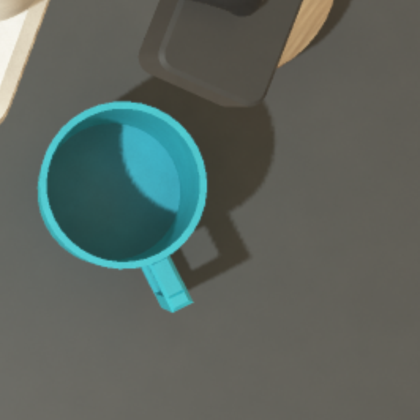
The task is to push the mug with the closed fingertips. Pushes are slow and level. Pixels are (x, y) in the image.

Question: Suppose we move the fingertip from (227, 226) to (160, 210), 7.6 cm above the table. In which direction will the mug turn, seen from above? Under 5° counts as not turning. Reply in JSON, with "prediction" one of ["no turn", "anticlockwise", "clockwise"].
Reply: {"prediction": "no turn"}
